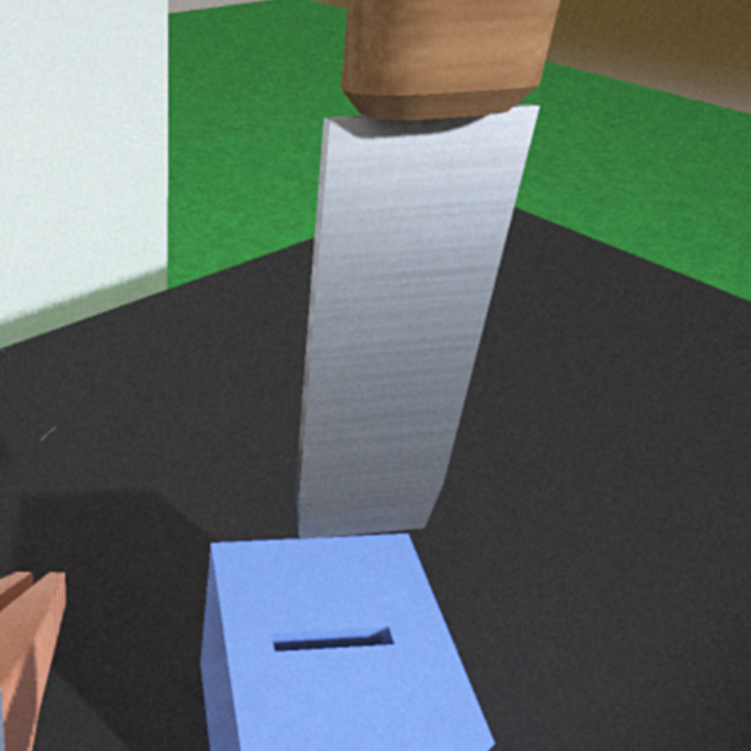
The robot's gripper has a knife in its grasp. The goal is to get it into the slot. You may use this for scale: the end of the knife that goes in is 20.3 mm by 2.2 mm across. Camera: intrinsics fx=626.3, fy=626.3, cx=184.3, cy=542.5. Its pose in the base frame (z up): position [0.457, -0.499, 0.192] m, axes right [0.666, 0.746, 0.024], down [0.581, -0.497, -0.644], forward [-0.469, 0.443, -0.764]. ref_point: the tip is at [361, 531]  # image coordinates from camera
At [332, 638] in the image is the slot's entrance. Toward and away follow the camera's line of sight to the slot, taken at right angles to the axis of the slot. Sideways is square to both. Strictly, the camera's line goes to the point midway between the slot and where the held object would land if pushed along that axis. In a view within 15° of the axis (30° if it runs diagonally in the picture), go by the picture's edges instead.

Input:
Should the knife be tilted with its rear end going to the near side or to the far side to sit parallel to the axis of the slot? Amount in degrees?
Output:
Near side, 8 degrees
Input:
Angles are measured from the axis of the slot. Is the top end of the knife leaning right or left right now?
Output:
Left
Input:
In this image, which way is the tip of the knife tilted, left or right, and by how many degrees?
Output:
Right, 8 degrees
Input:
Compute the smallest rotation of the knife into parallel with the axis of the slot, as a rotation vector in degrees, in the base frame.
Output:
[4, 11, 0]
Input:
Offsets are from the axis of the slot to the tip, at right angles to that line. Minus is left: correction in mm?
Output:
1.7 mm
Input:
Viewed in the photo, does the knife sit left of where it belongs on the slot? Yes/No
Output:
Yes
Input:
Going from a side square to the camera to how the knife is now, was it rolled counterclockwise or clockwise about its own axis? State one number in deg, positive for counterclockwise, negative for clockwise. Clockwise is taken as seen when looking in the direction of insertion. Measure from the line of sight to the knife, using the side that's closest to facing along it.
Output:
+23
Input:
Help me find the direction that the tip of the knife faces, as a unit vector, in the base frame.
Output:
[0.19, -0.07, -0.98]
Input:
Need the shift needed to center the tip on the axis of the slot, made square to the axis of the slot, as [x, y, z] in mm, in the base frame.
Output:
[1.8, 0.1, 0.0]
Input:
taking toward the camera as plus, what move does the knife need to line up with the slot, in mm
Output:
+0.7 mm
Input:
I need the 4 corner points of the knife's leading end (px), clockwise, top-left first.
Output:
[298, 535], [421, 523], [424, 527], [300, 539]
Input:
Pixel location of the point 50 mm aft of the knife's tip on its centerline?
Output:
[428, 129]
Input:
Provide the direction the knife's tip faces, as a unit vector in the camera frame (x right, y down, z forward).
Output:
[0.05, 0.77, 0.63]
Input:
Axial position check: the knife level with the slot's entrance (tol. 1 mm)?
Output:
No
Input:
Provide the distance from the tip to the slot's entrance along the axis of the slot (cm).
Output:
2.80 cm
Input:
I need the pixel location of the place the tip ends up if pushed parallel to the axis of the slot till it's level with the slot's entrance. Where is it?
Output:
[324, 632]
